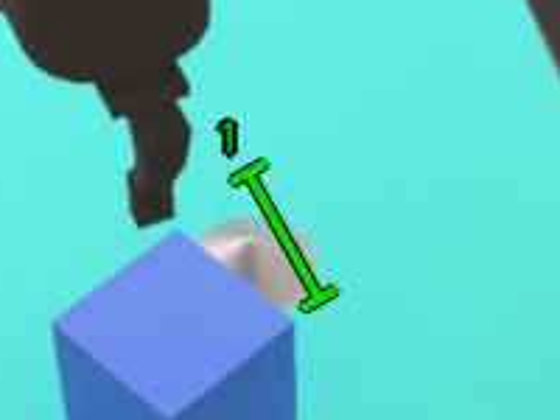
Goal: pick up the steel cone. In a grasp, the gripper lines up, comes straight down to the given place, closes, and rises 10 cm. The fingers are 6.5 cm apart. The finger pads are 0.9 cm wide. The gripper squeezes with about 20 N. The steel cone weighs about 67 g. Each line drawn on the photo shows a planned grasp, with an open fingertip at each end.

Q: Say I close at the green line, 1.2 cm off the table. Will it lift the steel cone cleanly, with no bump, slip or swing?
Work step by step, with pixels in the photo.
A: Open fingertips: (248, 172) and (319, 299)
Way in: clear.
Between the pads: nothing. They close 0.2 cm short of it.
Answer: No.
